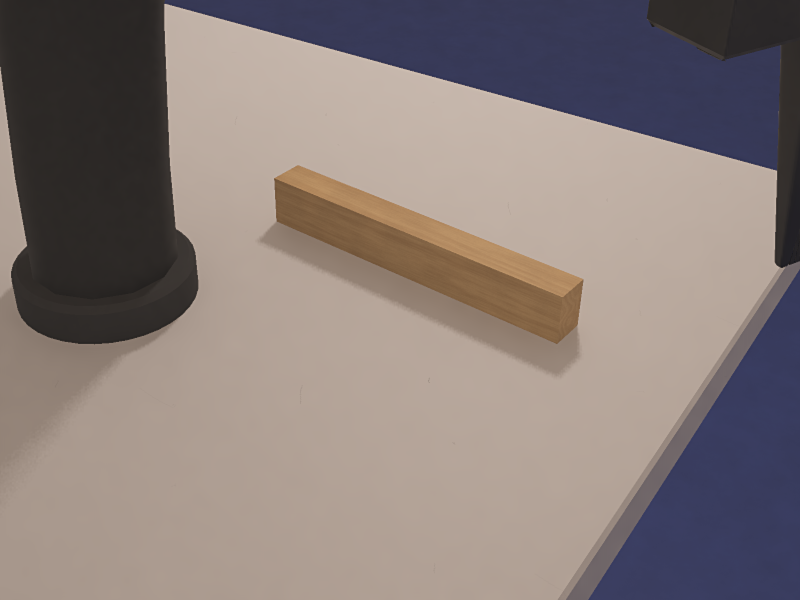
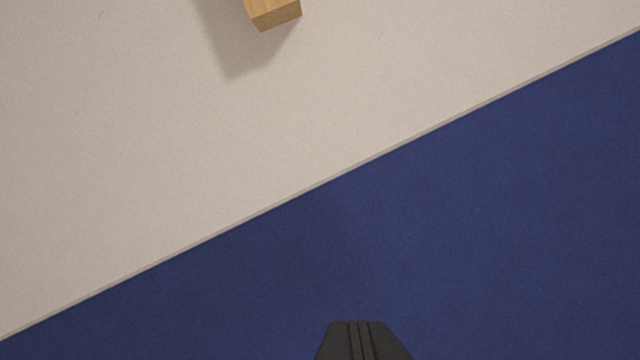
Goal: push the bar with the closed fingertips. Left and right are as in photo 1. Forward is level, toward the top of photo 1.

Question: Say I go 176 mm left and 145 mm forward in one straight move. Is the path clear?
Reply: Yes.
